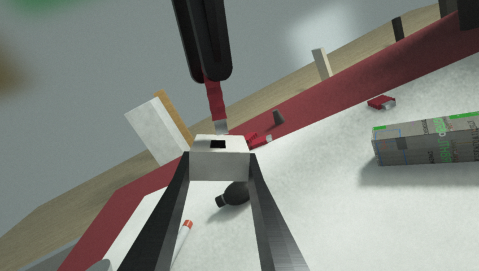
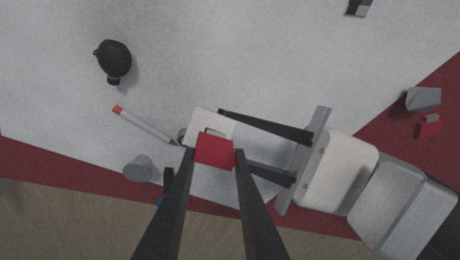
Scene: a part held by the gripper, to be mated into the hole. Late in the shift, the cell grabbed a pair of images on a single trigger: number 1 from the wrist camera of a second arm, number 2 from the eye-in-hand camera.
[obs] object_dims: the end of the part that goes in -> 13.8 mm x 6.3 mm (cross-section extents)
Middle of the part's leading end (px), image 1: x=221, y=131
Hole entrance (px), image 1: x=218, y=143
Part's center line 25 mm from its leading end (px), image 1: x=212, y=85
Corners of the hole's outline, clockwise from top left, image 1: x=211, y=139, x=224, y=140, x=225, y=148, x=210, y=147
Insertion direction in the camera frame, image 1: [-0.05, 0.97, 0.25]
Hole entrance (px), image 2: x=213, y=135
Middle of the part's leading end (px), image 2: x=215, y=135
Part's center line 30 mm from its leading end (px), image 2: x=214, y=156
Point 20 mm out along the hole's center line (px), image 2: x=215, y=141
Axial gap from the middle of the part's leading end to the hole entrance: 6.8 mm
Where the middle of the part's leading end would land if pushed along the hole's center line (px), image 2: x=214, y=133
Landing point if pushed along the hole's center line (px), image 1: x=221, y=143
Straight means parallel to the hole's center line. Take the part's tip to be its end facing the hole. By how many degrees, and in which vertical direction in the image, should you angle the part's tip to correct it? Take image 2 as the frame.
12° down
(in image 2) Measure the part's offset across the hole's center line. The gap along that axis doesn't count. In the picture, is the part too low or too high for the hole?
It's too high in the picture.
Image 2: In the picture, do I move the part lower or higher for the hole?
Move it lower in the picture.
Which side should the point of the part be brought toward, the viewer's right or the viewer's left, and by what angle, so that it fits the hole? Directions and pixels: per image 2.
The viewer's left, 4°
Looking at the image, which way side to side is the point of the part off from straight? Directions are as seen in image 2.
Right
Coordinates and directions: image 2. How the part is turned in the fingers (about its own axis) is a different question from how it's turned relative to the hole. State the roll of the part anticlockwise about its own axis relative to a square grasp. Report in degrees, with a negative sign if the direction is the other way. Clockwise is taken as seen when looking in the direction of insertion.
-16
